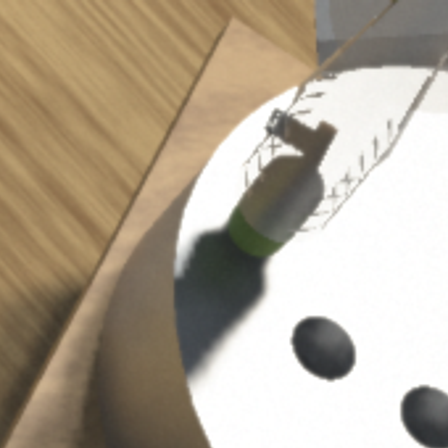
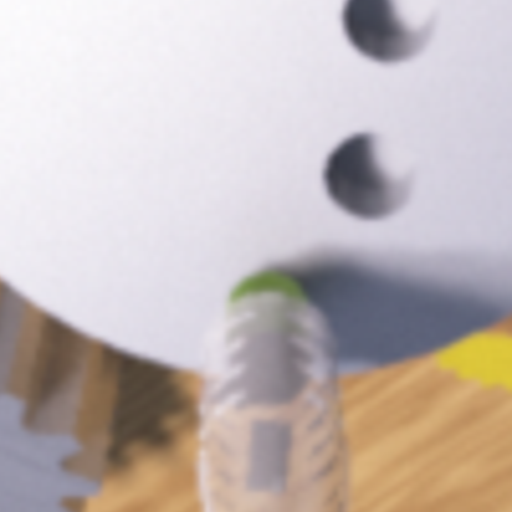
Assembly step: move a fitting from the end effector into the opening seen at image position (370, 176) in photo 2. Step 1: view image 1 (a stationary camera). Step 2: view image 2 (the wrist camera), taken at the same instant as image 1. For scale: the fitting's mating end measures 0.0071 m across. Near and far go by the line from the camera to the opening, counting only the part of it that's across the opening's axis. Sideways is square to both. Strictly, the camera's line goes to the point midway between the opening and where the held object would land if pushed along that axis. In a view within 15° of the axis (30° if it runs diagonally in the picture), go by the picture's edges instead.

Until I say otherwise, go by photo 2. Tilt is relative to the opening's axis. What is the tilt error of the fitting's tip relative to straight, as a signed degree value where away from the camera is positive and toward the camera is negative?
-3.1°

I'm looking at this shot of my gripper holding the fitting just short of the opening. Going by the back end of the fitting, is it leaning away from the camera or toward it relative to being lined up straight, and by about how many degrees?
Away from the camera, 3.1°

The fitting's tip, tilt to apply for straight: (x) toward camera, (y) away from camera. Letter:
y

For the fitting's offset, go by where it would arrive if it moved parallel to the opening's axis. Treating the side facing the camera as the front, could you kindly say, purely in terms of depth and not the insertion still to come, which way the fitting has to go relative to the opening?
Toward the front

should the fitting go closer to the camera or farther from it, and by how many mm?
closer to the camera, 12.9 mm

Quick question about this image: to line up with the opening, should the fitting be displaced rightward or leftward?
It should be displaced rightward.

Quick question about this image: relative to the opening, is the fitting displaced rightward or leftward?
It's displaced leftward.

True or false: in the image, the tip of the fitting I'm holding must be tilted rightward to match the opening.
True

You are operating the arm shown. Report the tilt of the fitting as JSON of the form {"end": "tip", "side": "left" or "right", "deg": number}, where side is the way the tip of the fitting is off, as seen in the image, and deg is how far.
{"end": "tip", "side": "left", "deg": 6.0}
